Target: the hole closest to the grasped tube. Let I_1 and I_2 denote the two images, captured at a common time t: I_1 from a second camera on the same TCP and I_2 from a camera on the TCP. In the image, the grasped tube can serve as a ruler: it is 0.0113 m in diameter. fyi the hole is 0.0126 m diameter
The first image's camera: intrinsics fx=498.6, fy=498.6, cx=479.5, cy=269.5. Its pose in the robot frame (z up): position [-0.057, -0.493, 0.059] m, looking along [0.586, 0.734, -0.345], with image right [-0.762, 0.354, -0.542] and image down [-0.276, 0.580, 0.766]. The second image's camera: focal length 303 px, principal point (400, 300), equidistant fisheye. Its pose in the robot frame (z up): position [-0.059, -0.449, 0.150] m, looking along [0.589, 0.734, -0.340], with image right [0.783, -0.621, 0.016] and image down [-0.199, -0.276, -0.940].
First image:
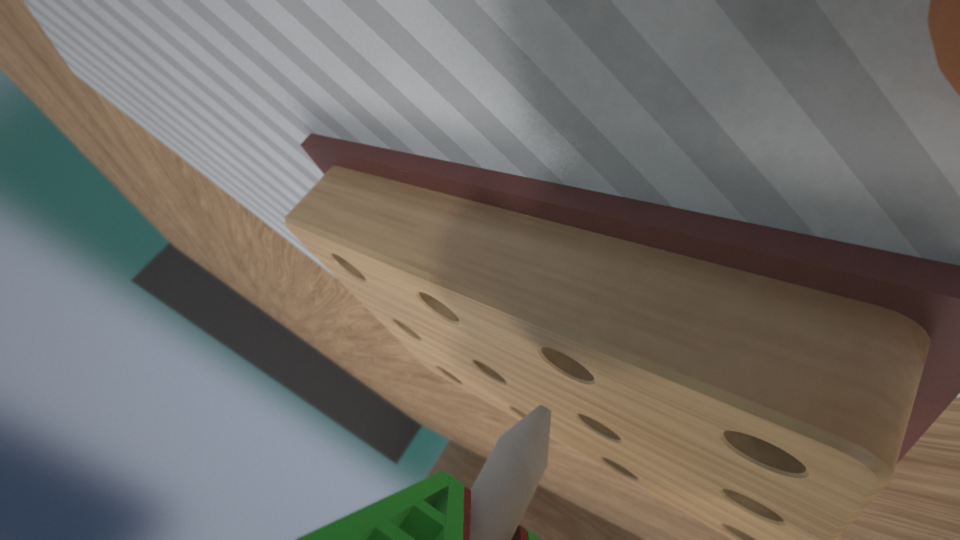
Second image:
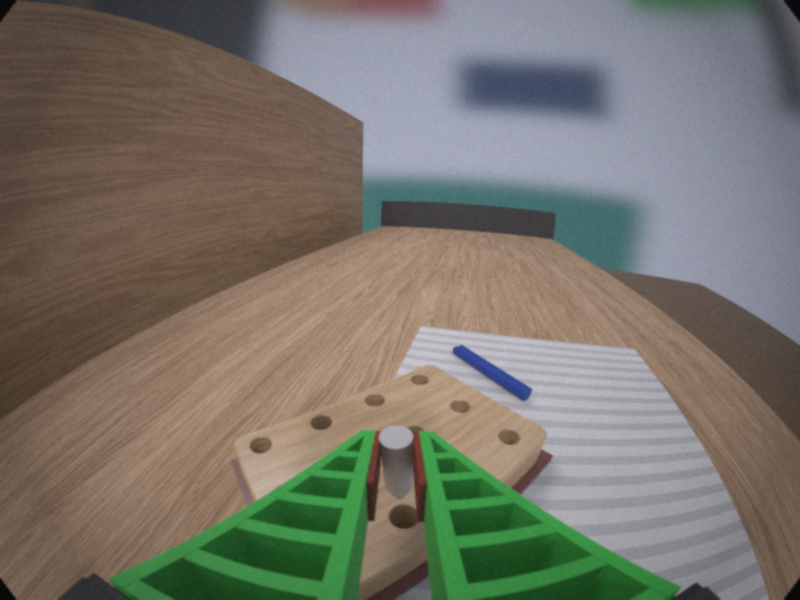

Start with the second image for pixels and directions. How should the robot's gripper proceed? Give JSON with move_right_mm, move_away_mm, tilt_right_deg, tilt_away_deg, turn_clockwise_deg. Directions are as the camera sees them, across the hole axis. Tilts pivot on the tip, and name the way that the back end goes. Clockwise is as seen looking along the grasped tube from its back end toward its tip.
{"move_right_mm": 2.2, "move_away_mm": -4.5, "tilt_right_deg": 3, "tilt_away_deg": 0, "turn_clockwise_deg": 0}
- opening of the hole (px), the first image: (565, 365)
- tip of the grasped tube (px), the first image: (545, 408)
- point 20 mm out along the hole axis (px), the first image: (516, 450)
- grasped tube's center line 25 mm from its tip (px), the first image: (487, 521)
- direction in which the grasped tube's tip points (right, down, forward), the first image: [0.50, -0.79, 0.34]
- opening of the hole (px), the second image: (403, 516)
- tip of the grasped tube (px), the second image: (399, 497)
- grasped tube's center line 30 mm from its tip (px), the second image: (396, 452)
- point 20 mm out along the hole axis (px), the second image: (405, 492)
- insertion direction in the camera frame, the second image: [-0.02, 0.94, 0.34]
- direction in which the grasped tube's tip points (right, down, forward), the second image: [0.03, 0.94, 0.34]
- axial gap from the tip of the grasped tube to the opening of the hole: 8.9 mm
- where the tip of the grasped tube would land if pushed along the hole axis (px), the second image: (399, 507)
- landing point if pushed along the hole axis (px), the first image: (565, 373)
